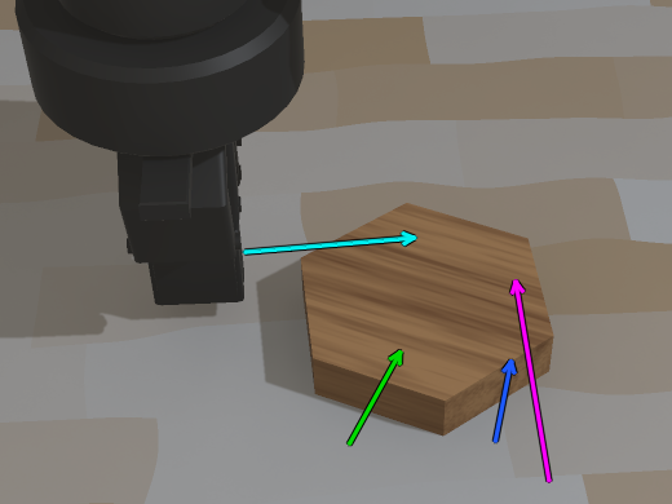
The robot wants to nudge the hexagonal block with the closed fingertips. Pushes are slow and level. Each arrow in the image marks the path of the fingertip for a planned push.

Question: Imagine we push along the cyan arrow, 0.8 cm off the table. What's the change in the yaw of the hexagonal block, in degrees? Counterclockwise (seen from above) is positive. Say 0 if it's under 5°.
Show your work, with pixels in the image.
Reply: The push goes from (245, 252) to (413, 237).
In the image, it goes mostly right.
The center of mass is at (424, 314).
The push's line passes above the center of mass.
Pushing right, above the center of mass, turns it clockwise.
Answer: -23
